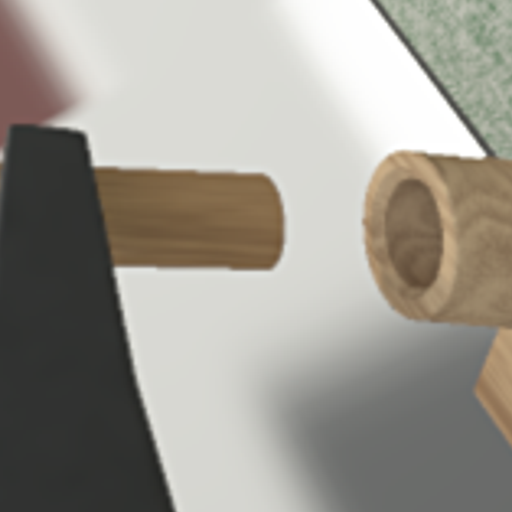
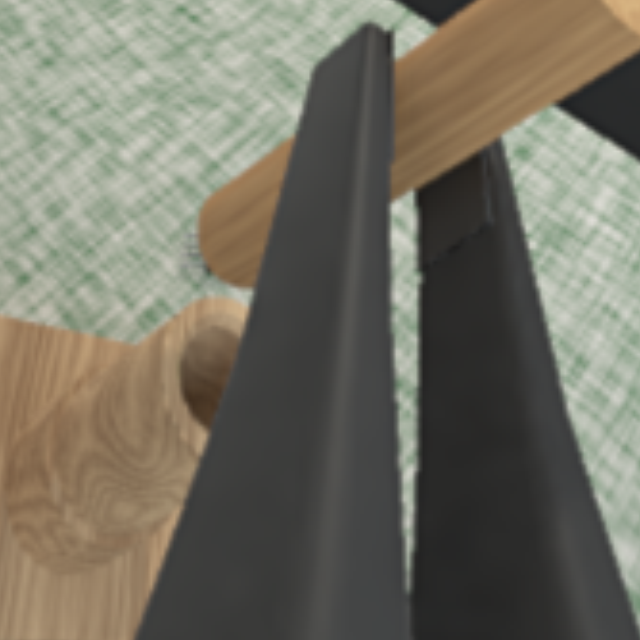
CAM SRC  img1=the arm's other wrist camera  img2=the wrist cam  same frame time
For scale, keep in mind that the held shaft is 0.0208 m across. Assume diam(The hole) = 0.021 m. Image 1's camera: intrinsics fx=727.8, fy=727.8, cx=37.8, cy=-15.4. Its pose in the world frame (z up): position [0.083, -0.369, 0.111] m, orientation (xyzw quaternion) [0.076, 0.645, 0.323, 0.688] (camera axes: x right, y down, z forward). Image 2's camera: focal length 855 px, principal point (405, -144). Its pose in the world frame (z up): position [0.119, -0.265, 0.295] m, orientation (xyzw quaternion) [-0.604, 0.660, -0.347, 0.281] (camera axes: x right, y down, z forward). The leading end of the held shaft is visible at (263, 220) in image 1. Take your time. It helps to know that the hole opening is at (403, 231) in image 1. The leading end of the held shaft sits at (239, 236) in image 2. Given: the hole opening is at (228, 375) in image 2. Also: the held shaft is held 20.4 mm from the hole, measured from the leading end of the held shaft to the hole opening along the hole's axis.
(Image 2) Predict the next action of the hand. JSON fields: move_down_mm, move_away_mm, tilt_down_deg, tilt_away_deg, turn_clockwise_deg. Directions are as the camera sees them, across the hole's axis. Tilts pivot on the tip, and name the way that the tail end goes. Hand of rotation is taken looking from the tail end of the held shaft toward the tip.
{"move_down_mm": 20.9, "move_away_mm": -1.2, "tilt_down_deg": -3, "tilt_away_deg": 3, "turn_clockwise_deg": 0}
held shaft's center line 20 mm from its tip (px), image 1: (177, 218)
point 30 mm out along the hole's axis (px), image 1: (257, 217)
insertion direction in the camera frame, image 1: [0.99, 0.11, 0.06]
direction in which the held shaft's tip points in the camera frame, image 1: [0.99, 0.07, 0.14]
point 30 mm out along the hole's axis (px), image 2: (319, 311)
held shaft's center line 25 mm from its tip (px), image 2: (314, 185)
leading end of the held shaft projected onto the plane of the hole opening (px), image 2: (182, 281)
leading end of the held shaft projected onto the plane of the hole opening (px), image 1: (351, 229)
